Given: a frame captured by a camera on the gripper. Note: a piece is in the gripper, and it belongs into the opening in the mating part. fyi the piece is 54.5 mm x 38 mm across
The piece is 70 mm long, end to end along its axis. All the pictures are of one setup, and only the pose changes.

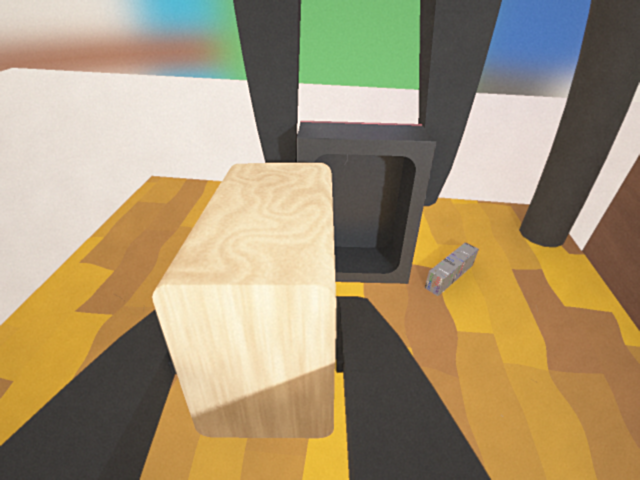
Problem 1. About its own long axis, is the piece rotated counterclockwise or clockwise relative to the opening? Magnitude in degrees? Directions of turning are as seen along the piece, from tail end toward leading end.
Counterclockwise, 2 degrees
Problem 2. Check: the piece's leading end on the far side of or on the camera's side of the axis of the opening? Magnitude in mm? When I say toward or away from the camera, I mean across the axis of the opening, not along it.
Camera's side, 5.2 mm
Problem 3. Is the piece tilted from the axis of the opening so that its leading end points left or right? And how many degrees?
0 degrees
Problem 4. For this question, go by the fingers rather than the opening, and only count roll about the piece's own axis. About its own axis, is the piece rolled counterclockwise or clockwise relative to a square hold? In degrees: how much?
0 degrees
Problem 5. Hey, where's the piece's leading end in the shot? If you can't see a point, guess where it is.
(283, 228)
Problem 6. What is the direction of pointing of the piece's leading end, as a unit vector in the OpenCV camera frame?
[0.01, -0.53, 0.85]

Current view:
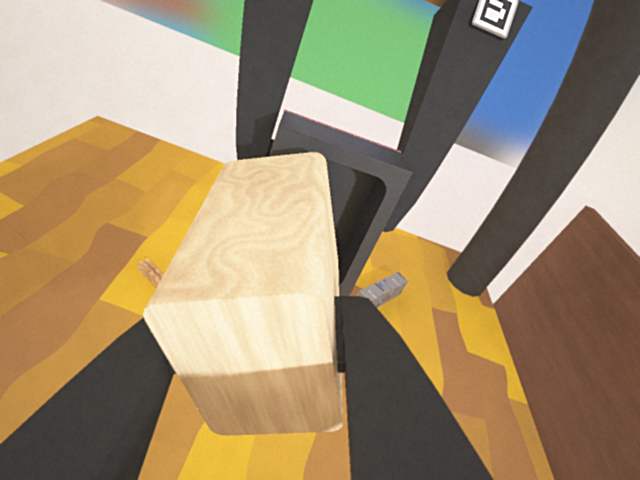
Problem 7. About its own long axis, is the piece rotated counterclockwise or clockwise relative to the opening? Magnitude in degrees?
Counterclockwise, 26 degrees
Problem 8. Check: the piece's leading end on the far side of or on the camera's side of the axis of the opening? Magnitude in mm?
Camera's side, 6.8 mm
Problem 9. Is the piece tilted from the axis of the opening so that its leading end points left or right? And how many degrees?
Right, 1 degree
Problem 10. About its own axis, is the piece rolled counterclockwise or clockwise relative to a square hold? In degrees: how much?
Counterclockwise, 6 degrees
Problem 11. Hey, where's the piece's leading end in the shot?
(285, 220)
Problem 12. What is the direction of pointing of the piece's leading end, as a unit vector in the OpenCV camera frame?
[0.02, -0.59, 0.81]

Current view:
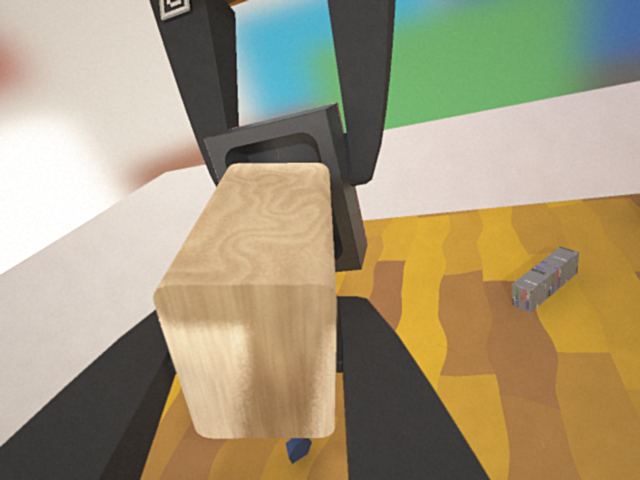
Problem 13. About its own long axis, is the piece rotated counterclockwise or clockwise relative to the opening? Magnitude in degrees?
Clockwise, 14 degrees
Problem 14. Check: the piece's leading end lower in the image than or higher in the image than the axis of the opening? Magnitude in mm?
Lower, 2.3 mm
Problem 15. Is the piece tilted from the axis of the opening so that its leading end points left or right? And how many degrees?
Left, 13 degrees
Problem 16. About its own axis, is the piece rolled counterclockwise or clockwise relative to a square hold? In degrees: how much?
0 degrees
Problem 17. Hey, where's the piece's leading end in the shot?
(281, 228)
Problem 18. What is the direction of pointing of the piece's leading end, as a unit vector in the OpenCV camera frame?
[0.00, -0.53, 0.85]

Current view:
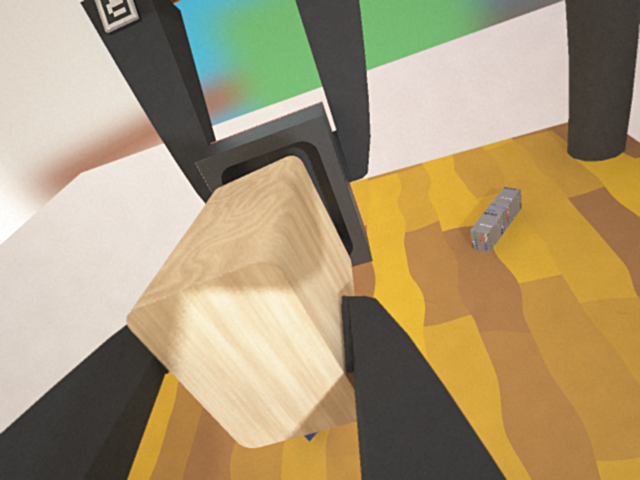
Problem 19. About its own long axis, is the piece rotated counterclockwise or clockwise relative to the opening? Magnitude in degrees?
Counterclockwise, 5 degrees
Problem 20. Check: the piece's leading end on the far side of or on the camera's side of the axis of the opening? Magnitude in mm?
Camera's side, 0.7 mm
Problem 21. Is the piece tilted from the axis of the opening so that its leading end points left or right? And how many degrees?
Right, 1 degree
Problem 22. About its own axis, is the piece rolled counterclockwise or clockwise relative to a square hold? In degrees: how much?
Counterclockwise, 24 degrees
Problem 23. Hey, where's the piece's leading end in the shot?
(285, 231)
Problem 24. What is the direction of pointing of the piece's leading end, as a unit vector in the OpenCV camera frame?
[0.02, -0.50, 0.87]
